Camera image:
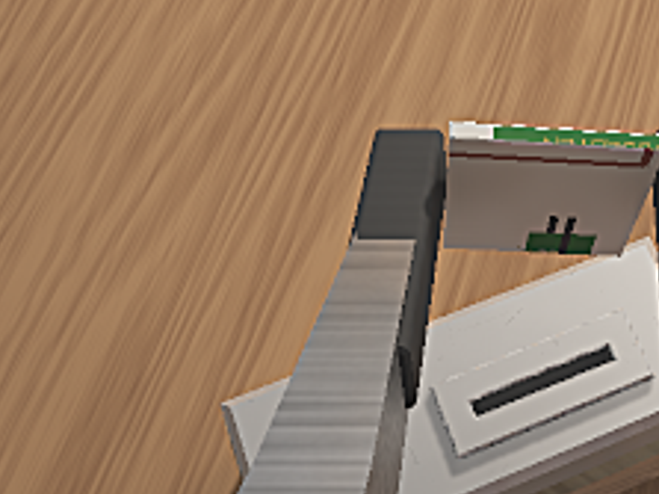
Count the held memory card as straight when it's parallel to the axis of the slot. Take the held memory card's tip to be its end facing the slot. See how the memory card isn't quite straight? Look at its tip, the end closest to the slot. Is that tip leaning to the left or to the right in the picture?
Left
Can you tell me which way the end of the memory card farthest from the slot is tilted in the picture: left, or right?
Right
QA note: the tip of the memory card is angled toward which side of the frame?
Left
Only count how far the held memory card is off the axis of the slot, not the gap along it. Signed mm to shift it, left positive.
-1.9 mm
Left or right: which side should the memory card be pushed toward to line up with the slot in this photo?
right
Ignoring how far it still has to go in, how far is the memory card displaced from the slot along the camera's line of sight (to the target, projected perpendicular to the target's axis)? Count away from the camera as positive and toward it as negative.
+7.2 mm
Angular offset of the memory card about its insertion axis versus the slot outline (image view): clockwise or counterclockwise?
clockwise
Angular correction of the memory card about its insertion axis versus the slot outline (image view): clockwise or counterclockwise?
counterclockwise
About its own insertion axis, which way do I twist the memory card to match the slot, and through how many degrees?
Counterclockwise, through 23 degrees.
